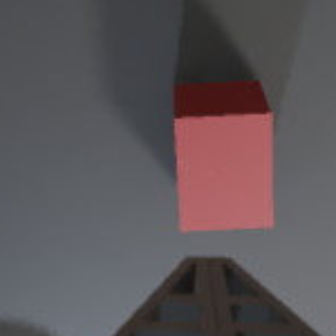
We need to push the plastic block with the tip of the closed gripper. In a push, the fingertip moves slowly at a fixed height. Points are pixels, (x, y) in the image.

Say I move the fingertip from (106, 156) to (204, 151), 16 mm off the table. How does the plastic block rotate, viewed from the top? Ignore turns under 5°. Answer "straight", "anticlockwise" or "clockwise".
straight

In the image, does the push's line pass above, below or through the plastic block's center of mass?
Through it

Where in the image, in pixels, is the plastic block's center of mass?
(221, 153)
